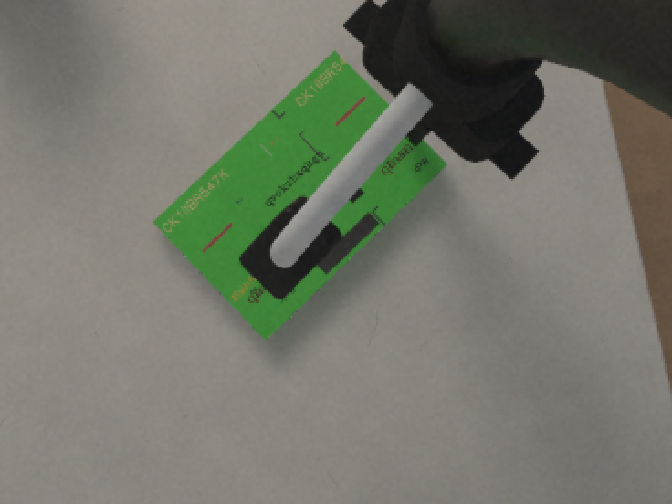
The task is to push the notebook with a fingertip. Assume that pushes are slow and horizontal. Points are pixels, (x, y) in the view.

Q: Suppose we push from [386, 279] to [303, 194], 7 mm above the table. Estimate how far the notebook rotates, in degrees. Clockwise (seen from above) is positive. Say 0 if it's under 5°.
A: 0
